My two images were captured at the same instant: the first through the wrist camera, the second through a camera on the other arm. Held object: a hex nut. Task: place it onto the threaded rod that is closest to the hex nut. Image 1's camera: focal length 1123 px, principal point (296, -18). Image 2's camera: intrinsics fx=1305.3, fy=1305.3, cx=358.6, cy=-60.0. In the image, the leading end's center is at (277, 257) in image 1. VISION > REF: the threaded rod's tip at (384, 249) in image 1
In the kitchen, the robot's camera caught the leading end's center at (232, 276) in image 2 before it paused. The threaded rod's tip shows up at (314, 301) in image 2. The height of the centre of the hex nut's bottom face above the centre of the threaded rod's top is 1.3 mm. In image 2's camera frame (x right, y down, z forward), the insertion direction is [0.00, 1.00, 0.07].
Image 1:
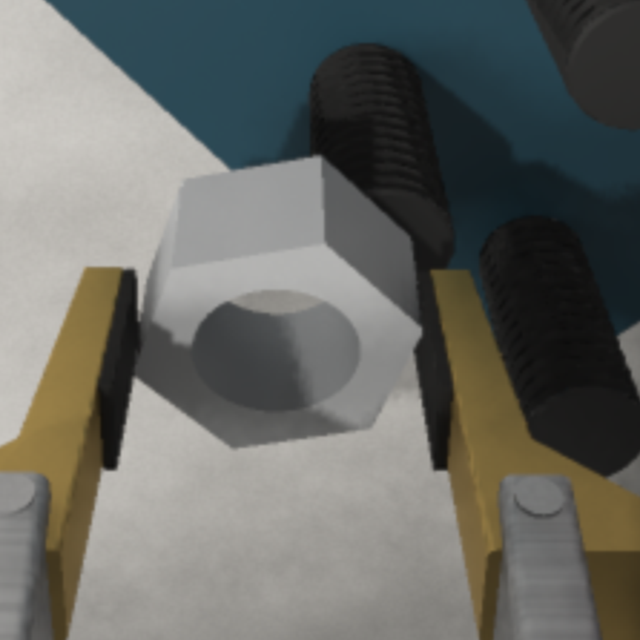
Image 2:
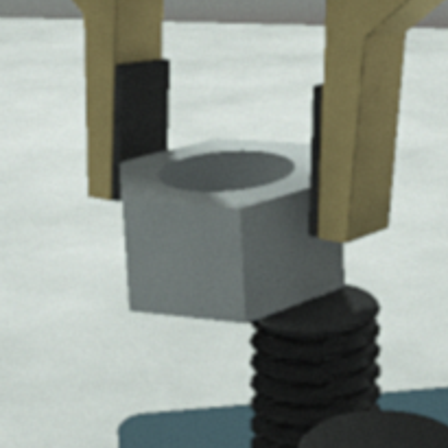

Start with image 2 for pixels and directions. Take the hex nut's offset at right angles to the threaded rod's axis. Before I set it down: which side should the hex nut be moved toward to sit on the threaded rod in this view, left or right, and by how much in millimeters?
Right, 12.4 millimeters
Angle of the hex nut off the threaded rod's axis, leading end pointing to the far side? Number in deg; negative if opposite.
3
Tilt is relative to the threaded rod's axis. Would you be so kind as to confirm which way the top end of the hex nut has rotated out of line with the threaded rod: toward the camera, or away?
Toward
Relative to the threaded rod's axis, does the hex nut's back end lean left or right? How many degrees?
left, 2°
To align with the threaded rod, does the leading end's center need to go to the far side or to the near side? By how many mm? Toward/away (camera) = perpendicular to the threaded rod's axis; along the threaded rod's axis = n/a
near side, 8.3 mm
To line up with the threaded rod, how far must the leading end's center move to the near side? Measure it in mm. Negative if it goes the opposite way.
8.3
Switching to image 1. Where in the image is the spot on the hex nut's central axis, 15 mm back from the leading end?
(276, 340)
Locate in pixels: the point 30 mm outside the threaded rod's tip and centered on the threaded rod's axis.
(406, 416)
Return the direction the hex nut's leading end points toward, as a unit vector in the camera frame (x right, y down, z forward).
[-0.01, -0.48, 0.88]
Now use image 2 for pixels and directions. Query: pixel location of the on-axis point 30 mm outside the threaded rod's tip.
(313, 102)
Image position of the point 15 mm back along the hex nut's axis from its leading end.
(227, 182)
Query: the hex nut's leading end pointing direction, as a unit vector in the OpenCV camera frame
[0.04, 0.99, 0.13]
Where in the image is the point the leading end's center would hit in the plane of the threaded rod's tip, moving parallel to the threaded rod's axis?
(232, 285)
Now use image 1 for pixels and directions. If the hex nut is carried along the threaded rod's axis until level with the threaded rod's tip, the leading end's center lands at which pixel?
(277, 251)
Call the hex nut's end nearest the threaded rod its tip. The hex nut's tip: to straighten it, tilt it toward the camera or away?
Away, by 4°.
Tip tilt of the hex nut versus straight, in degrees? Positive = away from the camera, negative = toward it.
-4°
